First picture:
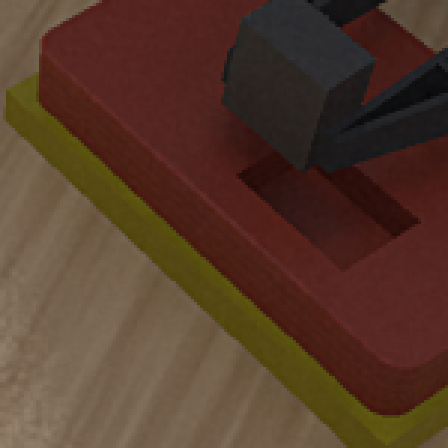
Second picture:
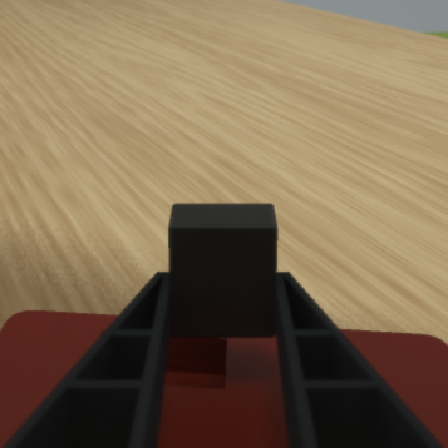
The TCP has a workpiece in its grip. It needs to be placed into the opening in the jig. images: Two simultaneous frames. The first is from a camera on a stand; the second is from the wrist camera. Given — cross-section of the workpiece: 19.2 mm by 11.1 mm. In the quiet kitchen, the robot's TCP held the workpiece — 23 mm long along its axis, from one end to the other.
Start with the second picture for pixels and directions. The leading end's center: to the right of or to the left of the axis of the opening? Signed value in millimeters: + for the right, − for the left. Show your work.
Leading end at x=222, y=324, opening at x=159, y=358
Gap along the axis ≈ 8.1 mm
Pushed straight in, it lands at x=220, y=362
Its miss has a component of 61.1 px to the right
Scale that way ≈ 5.2 px/mm
Offset = 61.1 / 5.2 = 11.8 mm
=> 11.8

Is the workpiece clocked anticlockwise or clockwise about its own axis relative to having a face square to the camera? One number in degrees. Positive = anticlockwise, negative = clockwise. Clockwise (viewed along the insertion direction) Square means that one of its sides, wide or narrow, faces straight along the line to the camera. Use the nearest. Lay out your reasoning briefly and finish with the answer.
Across its leading end, its midline runs from x=176, y=324 to x=269, y=324
Square to the camera, that would run from x=176, y=324 to x=269, y=324
So it's rolled about 0°
=> 0

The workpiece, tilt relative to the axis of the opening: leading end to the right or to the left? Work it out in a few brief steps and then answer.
Leading end at x=222, y=324
20 mm back along its center line: x=222, y=226
If it were straight, that would be at x=228, y=226
The difference has a component of 5.7 px to the left
At about 5.47 px/mm, that's 5.7 / 5.47 = 1.0 mm
Its rear end leans asin(1.0 / 20) = 3° that way, so its leading end points to the right
=> Right
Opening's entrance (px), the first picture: x=327, y=198
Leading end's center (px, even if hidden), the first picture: x=284, y=124
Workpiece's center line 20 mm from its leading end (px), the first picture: x=306, y=46
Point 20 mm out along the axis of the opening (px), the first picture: x=345, y=119
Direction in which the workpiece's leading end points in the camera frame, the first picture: [0.03, 0.61, 0.79]
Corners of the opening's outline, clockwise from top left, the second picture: x=101, y=330, x=227, y=338, x=225, y=389, x=84, y=380
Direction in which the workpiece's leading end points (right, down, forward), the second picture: [0.00, 0.96, 0.27]
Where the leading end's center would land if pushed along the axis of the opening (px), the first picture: x=277, y=155

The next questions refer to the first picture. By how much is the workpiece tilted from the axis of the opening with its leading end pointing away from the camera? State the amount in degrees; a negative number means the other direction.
2

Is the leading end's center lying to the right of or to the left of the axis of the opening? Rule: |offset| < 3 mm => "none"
Left

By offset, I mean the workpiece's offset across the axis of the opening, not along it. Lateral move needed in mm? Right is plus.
9.4 mm
